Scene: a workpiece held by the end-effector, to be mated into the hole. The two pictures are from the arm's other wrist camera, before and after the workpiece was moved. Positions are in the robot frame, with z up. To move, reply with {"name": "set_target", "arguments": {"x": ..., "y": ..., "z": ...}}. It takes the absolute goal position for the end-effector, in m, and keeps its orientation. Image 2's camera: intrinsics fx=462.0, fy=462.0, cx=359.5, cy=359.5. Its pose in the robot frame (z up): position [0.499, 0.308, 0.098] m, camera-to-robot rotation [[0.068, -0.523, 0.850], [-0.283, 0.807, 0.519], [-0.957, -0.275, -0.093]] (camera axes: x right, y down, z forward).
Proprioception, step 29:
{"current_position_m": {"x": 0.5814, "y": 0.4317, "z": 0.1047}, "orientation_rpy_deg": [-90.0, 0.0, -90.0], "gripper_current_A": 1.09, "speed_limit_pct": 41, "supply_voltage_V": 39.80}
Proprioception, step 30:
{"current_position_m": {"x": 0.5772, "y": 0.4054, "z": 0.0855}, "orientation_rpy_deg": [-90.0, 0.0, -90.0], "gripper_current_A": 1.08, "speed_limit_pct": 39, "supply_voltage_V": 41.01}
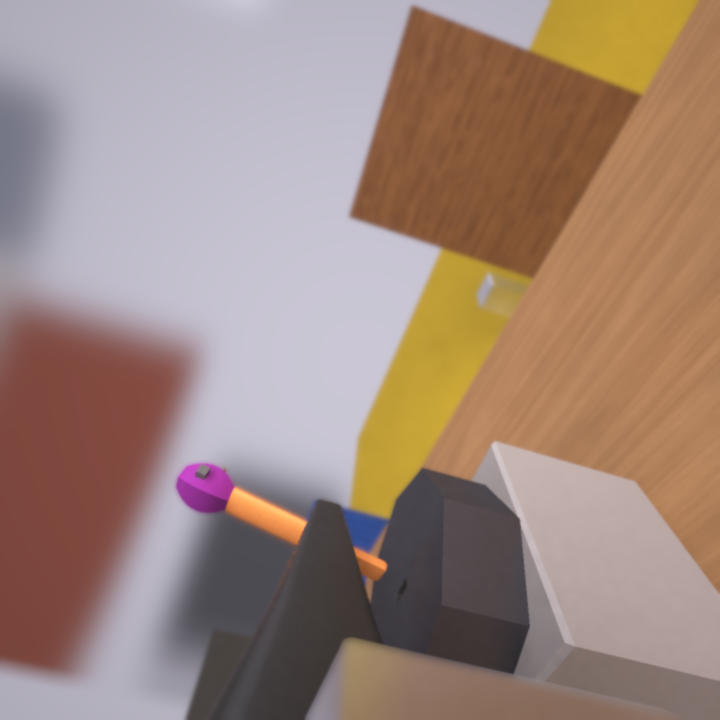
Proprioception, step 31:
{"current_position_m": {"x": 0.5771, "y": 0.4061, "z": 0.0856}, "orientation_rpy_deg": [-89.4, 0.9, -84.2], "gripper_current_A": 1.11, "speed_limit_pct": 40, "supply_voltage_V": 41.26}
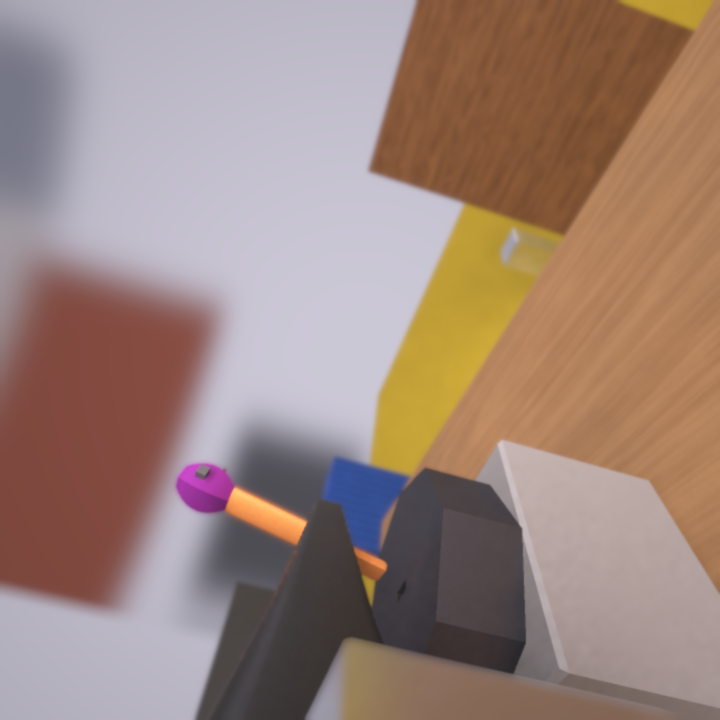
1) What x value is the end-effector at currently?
0.5771 m
